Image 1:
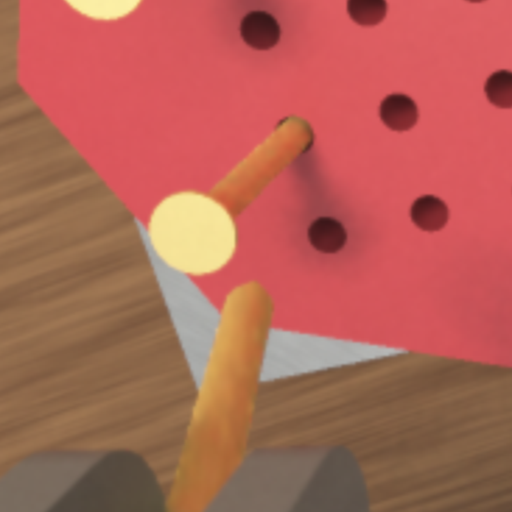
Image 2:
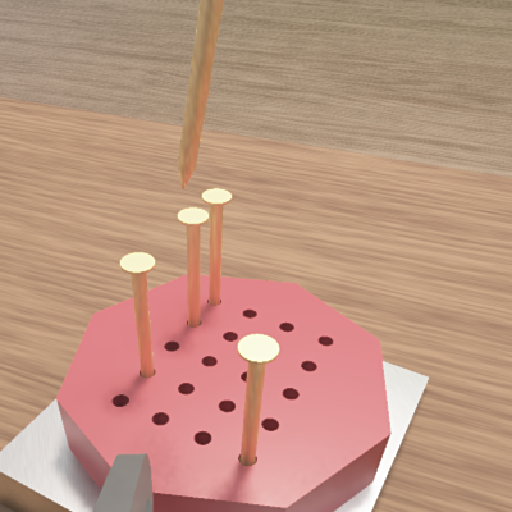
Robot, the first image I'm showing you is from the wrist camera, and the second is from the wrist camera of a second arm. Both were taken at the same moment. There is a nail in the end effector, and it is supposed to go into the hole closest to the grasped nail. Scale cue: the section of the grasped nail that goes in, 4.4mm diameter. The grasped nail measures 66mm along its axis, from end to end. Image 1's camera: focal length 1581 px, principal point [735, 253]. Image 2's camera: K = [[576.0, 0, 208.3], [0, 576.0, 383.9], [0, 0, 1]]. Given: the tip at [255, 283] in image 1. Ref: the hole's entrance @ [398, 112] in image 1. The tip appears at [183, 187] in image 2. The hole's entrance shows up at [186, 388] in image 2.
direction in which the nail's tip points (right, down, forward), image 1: [-0.20, -0.32, 0.93]
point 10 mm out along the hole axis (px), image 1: [383, 130]
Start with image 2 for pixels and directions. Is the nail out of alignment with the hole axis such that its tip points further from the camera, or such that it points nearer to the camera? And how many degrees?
8° further
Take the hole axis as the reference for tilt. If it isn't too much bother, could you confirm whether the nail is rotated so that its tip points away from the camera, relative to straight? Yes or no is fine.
Yes
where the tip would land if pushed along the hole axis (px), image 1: [400, 109]
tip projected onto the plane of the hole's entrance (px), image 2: [187, 388]
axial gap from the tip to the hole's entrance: 0.0695 m
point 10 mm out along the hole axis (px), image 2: [185, 366]
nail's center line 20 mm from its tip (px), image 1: [236, 360]
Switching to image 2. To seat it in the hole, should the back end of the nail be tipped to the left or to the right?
left
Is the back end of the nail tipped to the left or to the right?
right
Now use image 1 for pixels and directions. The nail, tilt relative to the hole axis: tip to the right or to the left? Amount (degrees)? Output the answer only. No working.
12° left
